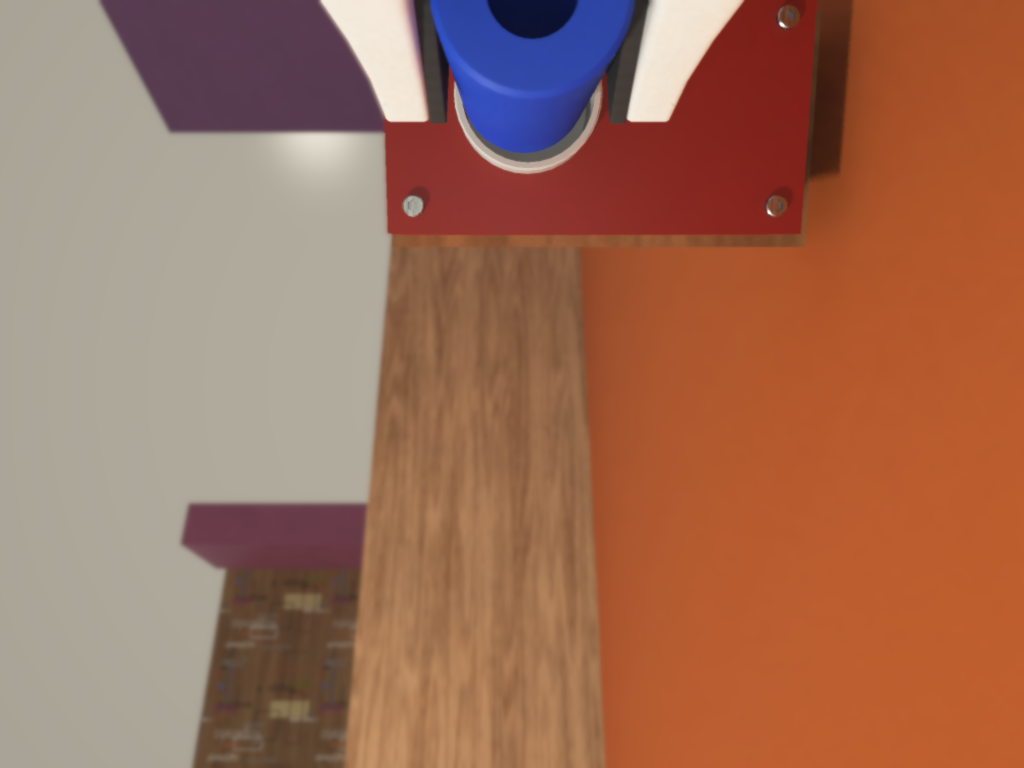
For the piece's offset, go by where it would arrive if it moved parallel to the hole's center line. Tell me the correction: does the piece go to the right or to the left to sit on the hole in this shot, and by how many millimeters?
To the right, 0.9 millimeters
